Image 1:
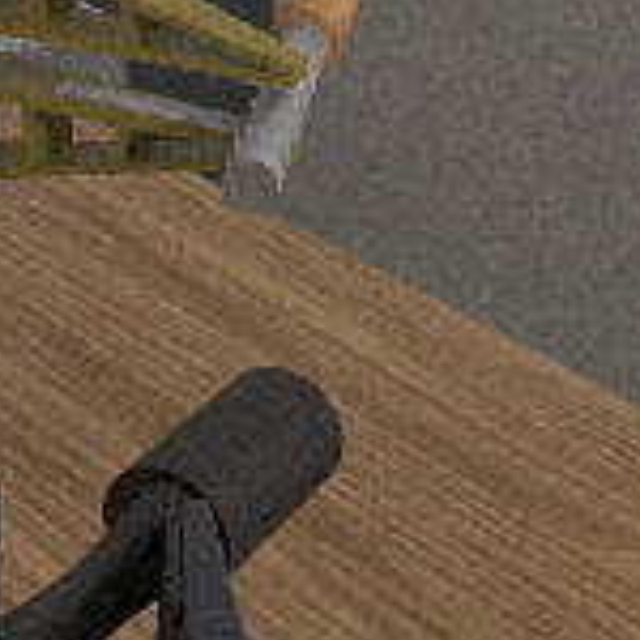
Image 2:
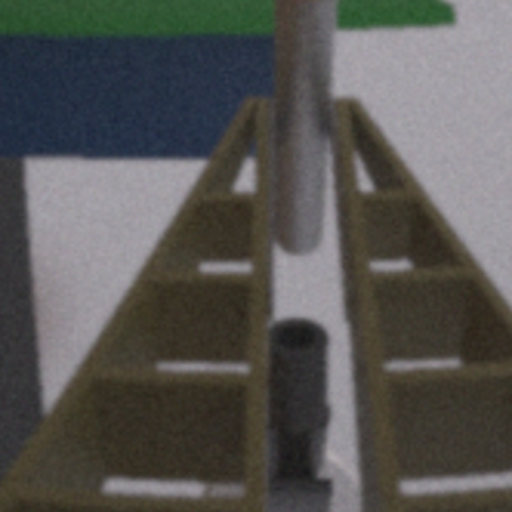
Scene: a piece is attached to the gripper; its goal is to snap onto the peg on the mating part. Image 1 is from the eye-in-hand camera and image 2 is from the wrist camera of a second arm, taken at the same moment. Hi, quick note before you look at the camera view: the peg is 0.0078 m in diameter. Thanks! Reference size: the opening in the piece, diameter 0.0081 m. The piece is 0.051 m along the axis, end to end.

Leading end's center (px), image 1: [283, 426]
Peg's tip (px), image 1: [248, 186]
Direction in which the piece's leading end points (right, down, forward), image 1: [0.55, -0.37, 0.75]
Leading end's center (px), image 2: [296, 337]
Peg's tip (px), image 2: [298, 236]
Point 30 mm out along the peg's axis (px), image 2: [295, 323]
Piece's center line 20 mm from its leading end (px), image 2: [296, 400]
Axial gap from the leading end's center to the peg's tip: 60 mm
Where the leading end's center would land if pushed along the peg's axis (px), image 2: [301, 173]
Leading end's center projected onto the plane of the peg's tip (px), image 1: [346, 193]

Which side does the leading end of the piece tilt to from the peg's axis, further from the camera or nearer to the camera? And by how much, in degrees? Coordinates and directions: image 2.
19.8° further

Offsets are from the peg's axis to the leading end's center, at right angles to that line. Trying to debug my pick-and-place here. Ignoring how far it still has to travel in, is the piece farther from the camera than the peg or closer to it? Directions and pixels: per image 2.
Farther

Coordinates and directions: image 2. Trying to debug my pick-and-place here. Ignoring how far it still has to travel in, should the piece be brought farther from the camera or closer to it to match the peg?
Closer

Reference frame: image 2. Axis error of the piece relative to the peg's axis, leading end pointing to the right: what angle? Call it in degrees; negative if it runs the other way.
-1.3

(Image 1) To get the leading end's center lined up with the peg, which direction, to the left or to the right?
Left

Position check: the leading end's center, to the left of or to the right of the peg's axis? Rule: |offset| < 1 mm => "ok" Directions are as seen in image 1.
Right
